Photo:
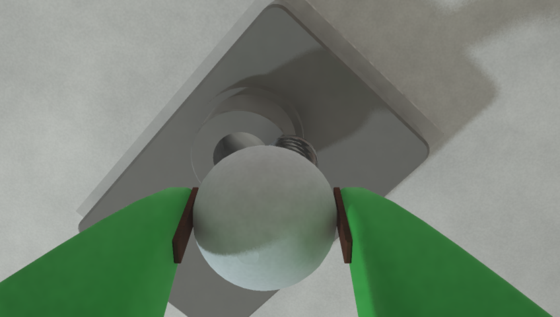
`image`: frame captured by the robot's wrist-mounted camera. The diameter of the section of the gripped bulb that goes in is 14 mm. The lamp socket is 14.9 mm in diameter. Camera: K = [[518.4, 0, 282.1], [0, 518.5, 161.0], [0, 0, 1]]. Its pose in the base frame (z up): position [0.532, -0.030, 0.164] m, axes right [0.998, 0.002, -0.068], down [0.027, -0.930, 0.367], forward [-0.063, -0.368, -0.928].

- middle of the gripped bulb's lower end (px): [292, 160]
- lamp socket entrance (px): [241, 159]
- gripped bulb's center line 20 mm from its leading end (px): [276, 193]
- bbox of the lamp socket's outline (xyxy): [213, 132, 270, 185]
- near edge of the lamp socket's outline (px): [248, 133]
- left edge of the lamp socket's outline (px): [213, 152]
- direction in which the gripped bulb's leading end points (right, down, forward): [0.19, -0.37, 0.91]
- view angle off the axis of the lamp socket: 23.0°
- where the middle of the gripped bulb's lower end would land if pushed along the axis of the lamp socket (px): [292, 156]
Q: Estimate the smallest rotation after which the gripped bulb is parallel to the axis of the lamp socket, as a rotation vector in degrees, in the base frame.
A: [0, 7, 0]
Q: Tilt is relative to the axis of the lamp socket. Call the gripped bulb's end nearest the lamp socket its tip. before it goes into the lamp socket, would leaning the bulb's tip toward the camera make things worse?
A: yes
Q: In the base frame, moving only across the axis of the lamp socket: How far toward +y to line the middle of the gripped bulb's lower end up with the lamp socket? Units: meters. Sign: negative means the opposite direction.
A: -0.0011
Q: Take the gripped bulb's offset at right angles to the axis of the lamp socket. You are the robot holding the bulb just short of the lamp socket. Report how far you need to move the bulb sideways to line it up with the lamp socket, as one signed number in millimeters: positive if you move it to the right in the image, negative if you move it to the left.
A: -12.4 mm
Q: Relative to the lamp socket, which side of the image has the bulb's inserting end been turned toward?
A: Right
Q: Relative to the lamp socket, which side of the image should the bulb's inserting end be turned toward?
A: Left
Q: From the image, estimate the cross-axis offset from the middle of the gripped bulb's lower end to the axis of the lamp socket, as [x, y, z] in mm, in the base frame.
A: [-13.1, -1.1, 0.0]
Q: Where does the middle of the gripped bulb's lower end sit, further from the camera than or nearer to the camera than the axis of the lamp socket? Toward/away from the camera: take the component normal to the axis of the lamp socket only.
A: nearer
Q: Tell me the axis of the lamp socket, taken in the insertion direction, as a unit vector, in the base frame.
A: [0.00, 0.00, -1.00]
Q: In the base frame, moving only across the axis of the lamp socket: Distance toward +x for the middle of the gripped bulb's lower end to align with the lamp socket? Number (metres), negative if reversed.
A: -0.0131
